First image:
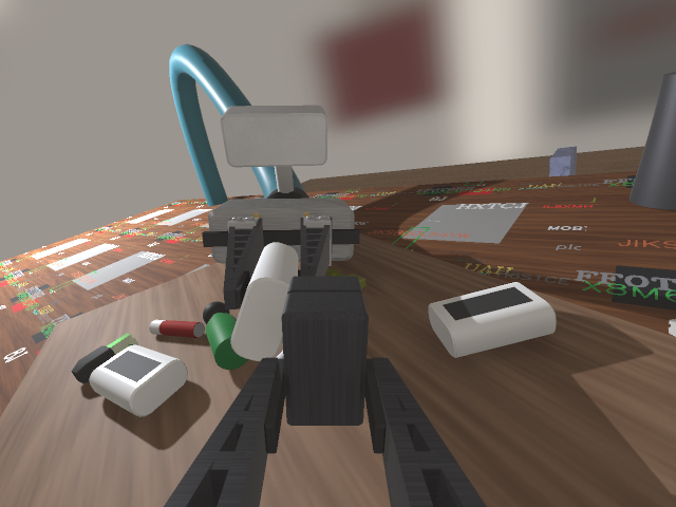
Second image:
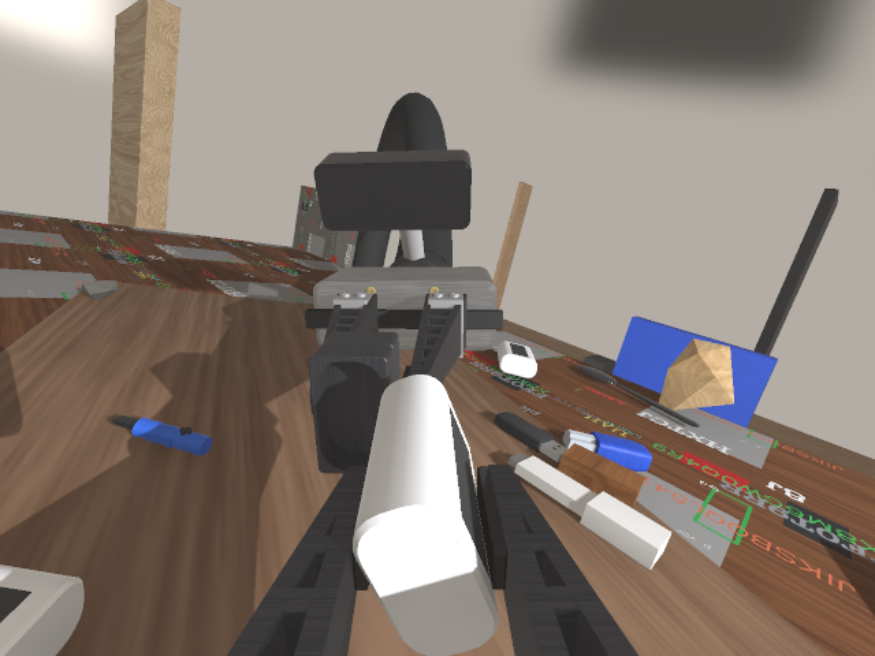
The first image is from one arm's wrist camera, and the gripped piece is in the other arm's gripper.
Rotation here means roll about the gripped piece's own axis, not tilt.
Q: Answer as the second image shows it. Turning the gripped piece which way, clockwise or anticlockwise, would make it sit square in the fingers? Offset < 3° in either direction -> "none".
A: clockwise
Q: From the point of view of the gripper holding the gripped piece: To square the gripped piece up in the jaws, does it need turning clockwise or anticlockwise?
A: clockwise
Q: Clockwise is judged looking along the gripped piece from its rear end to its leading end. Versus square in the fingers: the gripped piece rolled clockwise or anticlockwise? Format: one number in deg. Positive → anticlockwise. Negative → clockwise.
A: 20
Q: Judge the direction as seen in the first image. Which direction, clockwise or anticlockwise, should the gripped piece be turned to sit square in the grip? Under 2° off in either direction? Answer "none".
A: anticlockwise
